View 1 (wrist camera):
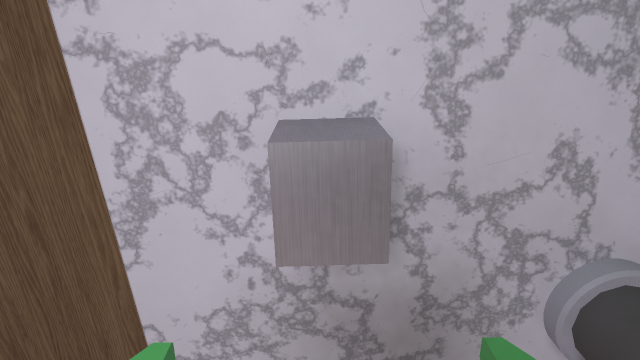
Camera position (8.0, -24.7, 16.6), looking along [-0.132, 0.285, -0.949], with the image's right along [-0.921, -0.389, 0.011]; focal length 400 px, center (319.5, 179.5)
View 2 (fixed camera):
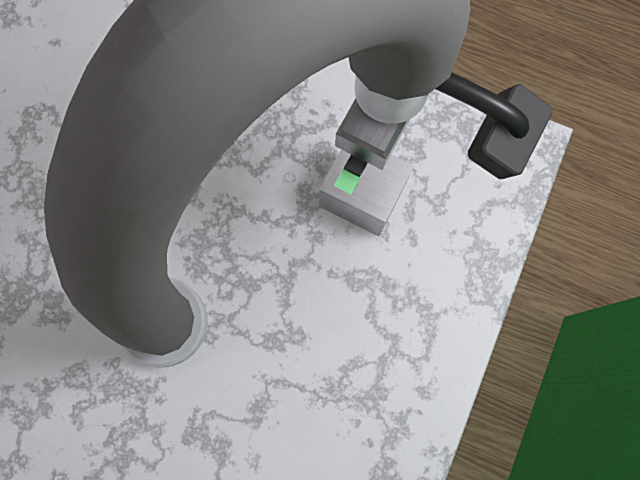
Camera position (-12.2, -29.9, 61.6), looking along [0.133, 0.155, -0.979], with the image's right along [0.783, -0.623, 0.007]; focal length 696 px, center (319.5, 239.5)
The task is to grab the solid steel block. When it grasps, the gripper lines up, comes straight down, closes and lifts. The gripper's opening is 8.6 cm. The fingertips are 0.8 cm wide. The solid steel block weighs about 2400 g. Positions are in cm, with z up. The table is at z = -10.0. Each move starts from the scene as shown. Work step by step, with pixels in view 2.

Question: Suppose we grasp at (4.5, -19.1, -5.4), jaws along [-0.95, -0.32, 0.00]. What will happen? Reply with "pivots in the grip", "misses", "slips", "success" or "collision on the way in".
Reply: Open fingertips: (355, 227) and (400, 157)
Their height above the table: 4.6 cm
Way in: clear.
The fingers overlap it by 2.1 cm from their tips.
Width at the pads: 6.4 cm
Once gripped, the pads press on it about 5° from head-on.
Weight: about 2400 g
Center of mass: (364, 187), 1.5 cm horizontally from the middle of where it's gripped
That's more twist than the pads can resist.
Answer: pivots in the grip

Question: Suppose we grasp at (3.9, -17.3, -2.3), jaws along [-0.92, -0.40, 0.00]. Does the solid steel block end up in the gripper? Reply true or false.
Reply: Open fingertips: (343, 211) and (384, 135)
Their height above the table: 7.7 cm
Way in: clear.
Between the pads: nothing. They close 0.9 cm short of it.
Answer: false
